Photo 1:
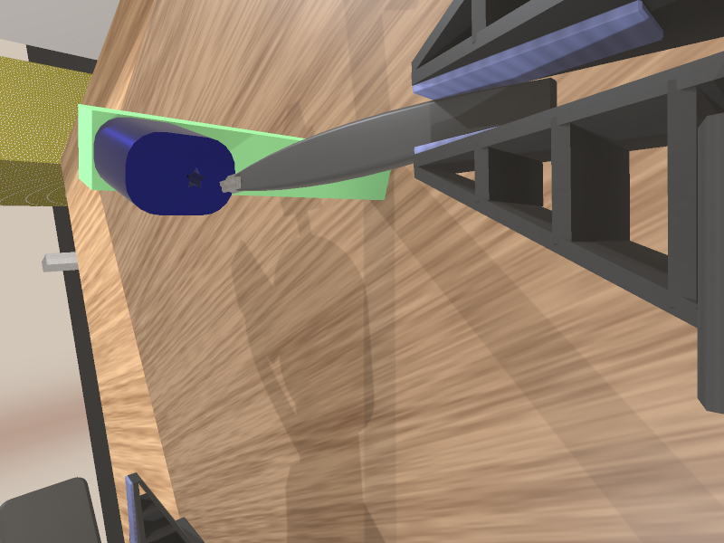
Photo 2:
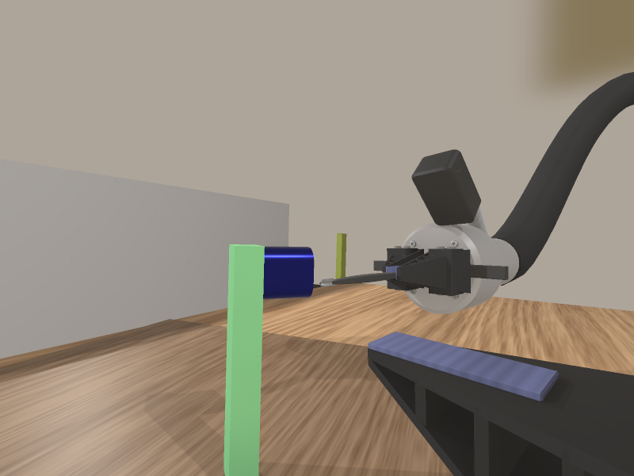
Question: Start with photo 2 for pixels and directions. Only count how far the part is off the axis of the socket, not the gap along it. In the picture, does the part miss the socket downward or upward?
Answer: It misses downward in the picture.
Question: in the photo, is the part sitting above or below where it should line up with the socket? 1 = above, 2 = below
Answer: 2
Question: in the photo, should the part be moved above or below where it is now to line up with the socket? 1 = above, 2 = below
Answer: 1
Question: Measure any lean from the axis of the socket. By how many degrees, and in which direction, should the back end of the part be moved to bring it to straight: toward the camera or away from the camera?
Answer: 20°, toward the camera
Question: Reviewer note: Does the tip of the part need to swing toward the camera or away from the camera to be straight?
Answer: The tip needs to swing 20° away from the camera.
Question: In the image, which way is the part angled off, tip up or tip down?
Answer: Tip down
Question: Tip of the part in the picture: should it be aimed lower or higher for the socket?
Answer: higher
